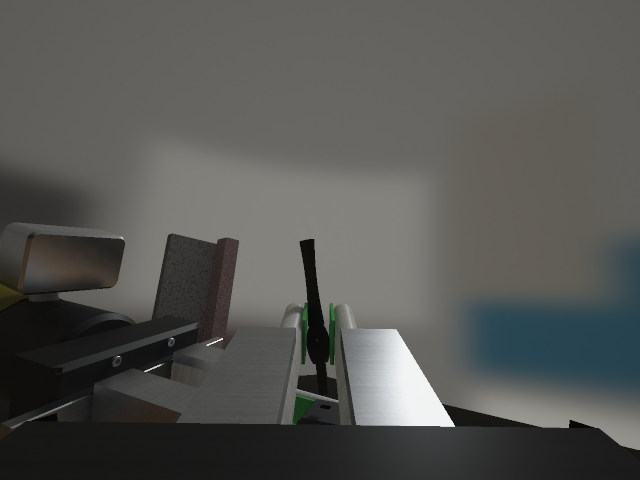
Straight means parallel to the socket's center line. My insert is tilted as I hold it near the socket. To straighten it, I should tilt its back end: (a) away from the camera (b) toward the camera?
b
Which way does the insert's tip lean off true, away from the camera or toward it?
Toward
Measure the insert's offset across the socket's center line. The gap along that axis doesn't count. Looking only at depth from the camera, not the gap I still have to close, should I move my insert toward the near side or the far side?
Toward the far side.
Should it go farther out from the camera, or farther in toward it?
Farther out from the camera, 1.6 mm.
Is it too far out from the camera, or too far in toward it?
Too far in toward the camera, 1.6 mm.
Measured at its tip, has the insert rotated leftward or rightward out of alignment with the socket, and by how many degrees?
Rightward, 9°
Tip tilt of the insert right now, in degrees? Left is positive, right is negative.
-9°
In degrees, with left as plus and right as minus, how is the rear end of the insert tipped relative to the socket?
+9°
